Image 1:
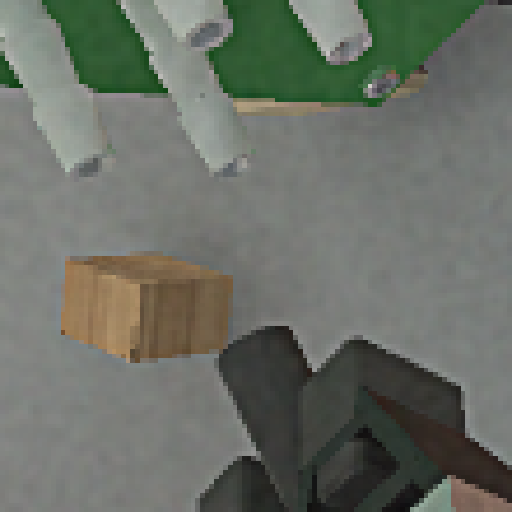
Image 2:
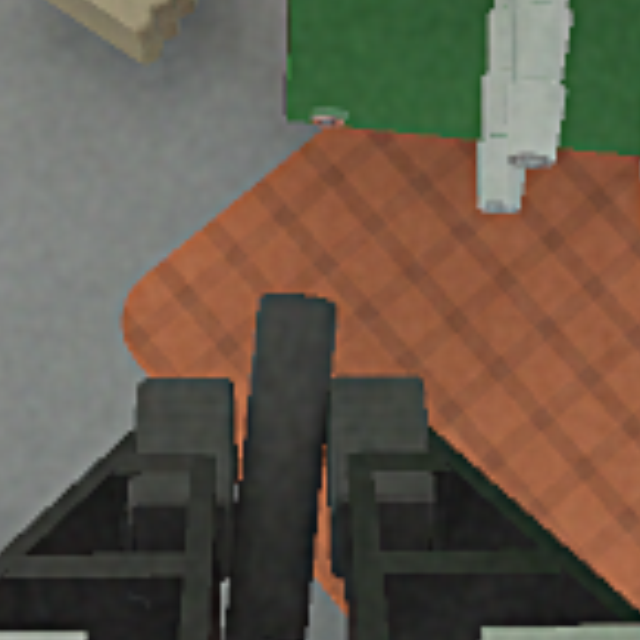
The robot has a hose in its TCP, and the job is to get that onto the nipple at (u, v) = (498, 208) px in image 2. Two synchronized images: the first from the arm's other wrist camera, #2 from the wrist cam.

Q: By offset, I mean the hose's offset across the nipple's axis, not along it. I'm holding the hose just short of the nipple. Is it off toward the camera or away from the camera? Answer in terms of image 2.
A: It's off away from the camera.
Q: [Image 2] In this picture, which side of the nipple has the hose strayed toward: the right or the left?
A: It has strayed toward the left.
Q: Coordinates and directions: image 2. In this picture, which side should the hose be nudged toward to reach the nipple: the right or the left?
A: It should be nudged toward the right.
